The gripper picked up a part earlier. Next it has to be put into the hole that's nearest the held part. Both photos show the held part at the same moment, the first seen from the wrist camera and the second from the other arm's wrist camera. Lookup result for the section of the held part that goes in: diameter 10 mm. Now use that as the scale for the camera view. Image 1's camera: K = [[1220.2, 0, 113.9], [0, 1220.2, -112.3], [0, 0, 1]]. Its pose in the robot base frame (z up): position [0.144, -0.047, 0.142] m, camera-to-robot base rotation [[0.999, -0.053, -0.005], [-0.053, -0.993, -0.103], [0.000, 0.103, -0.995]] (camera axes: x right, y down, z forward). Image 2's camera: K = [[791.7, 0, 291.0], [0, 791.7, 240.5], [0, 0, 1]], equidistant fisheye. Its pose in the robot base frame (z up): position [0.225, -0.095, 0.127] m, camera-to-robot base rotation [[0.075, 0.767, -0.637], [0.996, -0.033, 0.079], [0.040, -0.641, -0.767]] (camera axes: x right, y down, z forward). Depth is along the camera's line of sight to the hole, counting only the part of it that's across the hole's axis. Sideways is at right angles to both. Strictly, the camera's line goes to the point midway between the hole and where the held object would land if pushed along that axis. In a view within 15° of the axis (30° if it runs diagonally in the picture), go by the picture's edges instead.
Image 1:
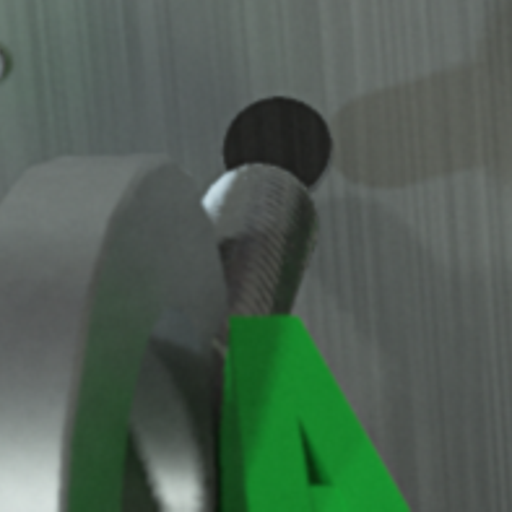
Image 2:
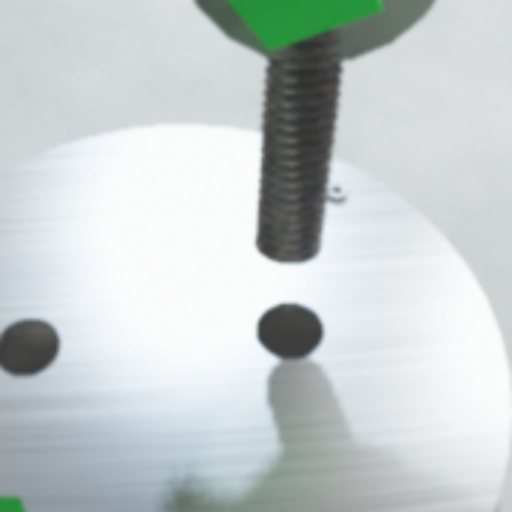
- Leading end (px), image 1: (262, 218)
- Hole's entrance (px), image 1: (278, 150)
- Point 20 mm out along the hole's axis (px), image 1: (311, 228)
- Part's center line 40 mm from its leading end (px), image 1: (141, 450)
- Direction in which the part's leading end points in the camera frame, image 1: [0.28, -0.05, 0.96]
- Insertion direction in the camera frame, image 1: [0.00, -0.10, 0.99]
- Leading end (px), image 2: (287, 247)
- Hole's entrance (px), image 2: (289, 330)
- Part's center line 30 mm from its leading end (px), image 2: (306, 44)
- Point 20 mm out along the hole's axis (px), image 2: (295, 247)
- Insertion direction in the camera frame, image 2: [-0.04, 0.64, 0.77]
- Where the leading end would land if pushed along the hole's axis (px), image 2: (283, 311)
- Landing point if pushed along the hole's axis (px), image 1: (242, 159)
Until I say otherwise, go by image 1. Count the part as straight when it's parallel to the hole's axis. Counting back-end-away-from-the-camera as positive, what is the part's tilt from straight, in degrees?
-8 degrees
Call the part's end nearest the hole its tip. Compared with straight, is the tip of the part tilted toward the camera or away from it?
The tip is tilted 8° away from the camera.
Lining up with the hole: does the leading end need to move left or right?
Right
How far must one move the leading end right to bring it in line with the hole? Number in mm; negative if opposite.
3.5
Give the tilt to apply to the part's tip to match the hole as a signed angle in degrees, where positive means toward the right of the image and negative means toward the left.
-14°
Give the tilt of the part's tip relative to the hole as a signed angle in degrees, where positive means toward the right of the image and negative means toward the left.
+14°
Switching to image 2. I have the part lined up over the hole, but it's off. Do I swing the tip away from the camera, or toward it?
Away from the camera.
